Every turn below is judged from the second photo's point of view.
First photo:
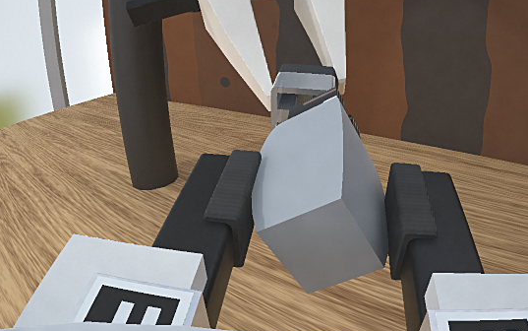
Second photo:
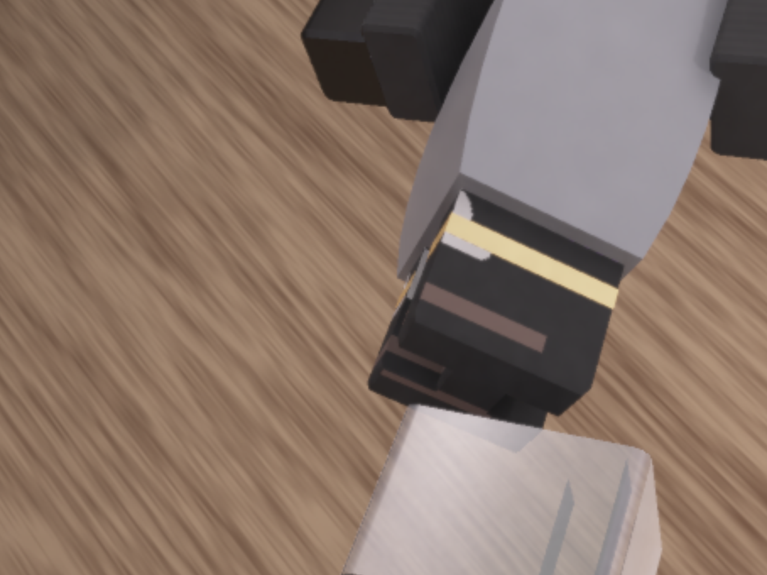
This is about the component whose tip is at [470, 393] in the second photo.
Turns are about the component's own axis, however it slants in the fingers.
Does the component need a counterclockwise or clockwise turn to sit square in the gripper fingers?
counterclockwise
